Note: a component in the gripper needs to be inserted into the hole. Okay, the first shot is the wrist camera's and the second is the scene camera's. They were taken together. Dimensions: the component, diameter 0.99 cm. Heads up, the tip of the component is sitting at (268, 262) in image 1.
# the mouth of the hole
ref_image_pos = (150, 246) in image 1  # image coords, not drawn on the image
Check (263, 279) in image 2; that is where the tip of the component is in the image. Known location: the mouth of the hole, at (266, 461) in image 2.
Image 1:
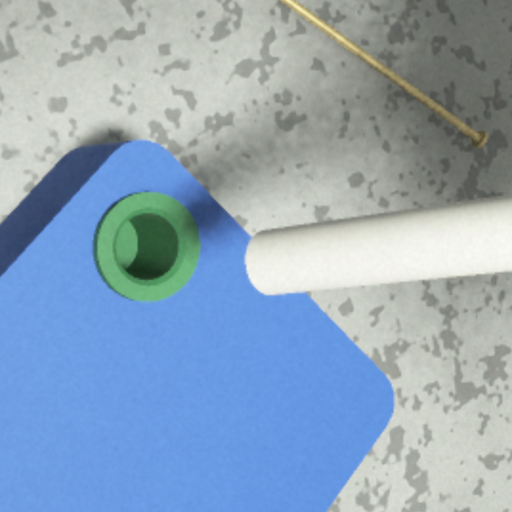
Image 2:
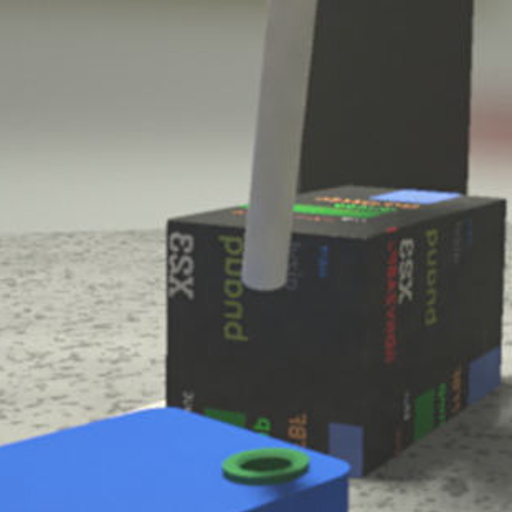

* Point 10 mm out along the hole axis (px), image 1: (173, 248)
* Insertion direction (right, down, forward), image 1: [-0.54, 0.02, 0.84]
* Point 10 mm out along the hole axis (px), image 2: (266, 420)
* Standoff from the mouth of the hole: 44 mm
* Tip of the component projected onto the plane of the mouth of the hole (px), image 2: (261, 461)
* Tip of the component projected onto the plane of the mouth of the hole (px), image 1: (150, 253)
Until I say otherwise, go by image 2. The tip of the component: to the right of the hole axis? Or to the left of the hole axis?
Left
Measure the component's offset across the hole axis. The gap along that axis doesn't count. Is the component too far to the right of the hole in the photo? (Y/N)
N
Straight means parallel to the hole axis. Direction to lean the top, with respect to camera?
Away from the camera.
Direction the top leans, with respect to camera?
Toward the camera.
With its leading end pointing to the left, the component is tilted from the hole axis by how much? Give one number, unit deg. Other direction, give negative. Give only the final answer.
4
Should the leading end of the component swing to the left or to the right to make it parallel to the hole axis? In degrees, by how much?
Right, 4°
